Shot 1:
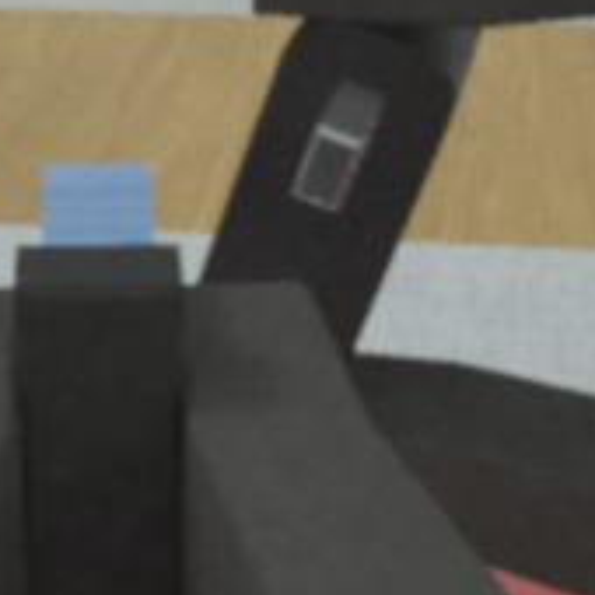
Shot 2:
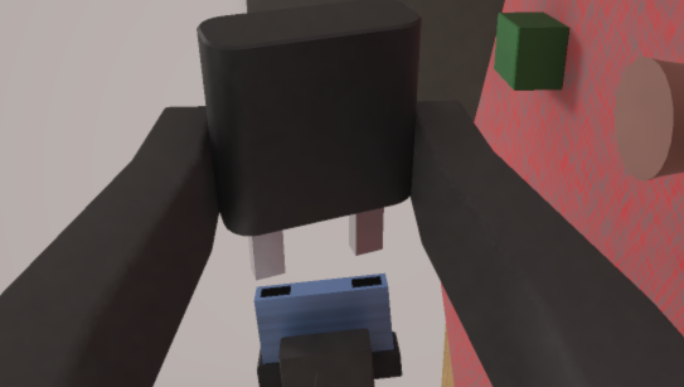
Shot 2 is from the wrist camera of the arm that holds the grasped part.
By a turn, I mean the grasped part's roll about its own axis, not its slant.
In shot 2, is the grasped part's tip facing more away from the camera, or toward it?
Away
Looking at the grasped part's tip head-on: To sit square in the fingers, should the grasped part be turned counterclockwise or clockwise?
Counterclockwise
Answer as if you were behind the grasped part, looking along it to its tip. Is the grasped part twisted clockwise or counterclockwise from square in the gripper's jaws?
Counterclockwise
